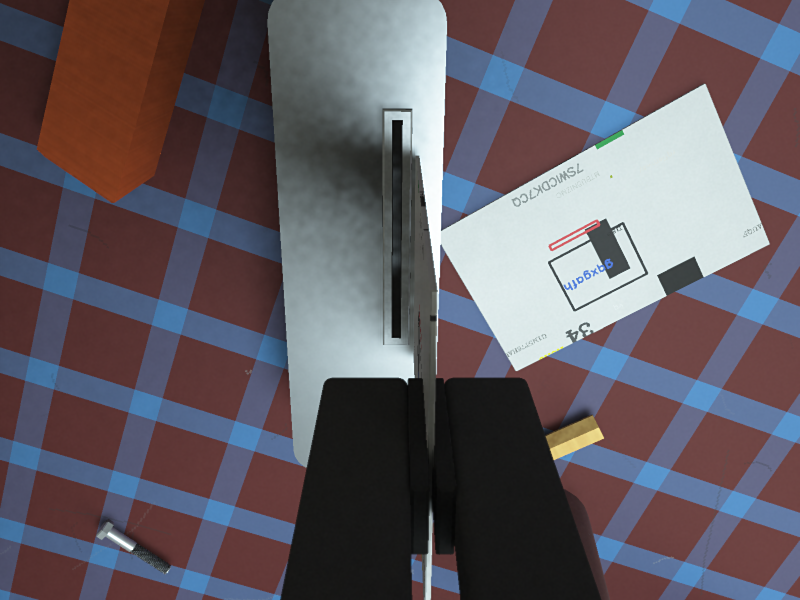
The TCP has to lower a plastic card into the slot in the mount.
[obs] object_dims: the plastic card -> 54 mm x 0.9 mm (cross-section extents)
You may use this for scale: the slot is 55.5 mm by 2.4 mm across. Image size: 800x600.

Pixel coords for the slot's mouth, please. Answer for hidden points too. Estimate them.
(396, 235)
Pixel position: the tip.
(416, 264)
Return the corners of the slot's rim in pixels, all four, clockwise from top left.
(392, 119), (402, 119), (400, 338), (391, 338)
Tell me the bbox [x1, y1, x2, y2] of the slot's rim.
[391, 119, 402, 338]
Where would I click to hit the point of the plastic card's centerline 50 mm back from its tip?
(422, 355)
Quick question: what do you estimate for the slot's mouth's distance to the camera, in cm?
17.4 cm
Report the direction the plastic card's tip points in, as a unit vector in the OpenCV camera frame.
[0.00, -0.39, 0.92]
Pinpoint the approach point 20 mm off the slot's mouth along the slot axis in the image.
(396, 262)
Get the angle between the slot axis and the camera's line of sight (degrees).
17°
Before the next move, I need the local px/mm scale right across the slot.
4.1
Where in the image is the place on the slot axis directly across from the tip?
(396, 236)
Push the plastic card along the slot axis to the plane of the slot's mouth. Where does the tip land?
(416, 263)
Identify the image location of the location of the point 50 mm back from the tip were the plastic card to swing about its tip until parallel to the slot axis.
(422, 355)
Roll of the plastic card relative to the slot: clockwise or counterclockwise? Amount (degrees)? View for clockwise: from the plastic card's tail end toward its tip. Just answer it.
0°
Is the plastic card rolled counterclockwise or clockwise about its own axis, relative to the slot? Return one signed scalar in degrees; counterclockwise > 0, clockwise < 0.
0
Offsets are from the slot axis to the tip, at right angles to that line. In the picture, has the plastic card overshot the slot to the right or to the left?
It has overshot to the right.
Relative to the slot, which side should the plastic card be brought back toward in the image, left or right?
Left
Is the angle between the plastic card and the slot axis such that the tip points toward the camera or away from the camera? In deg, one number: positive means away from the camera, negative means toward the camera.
0
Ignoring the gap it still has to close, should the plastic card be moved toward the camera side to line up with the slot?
Yes
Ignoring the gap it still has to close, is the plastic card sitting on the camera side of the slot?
No
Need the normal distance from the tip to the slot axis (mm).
8.8 mm
